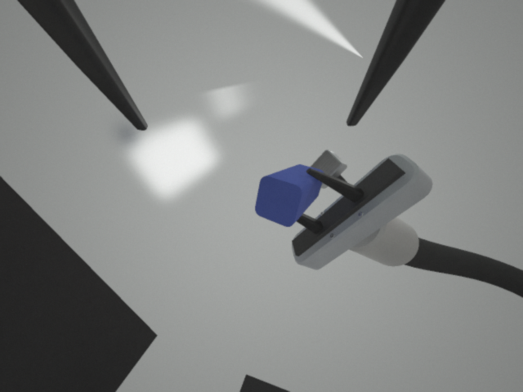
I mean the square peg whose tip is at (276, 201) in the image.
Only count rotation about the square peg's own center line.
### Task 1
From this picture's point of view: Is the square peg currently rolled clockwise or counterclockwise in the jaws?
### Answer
counterclockwise

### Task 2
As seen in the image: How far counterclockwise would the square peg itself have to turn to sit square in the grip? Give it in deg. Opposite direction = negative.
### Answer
-28

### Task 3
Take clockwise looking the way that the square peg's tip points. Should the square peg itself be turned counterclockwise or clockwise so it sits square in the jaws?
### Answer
counterclockwise
